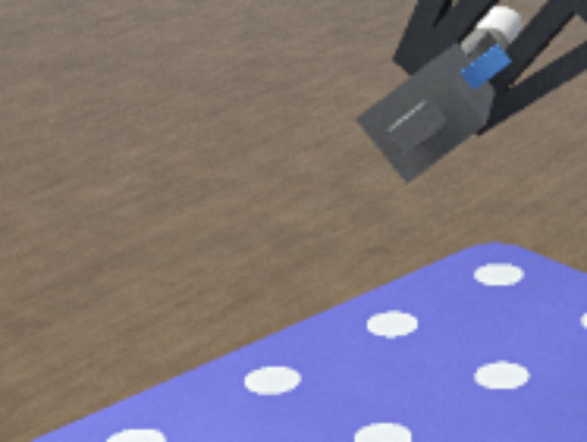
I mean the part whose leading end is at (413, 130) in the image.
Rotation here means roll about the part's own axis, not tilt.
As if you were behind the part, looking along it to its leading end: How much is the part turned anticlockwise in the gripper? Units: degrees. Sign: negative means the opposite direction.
11
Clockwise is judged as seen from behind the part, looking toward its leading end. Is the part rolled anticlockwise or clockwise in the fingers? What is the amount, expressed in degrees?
11° anticlockwise
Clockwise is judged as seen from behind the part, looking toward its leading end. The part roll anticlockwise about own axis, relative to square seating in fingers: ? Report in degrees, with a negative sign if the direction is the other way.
11
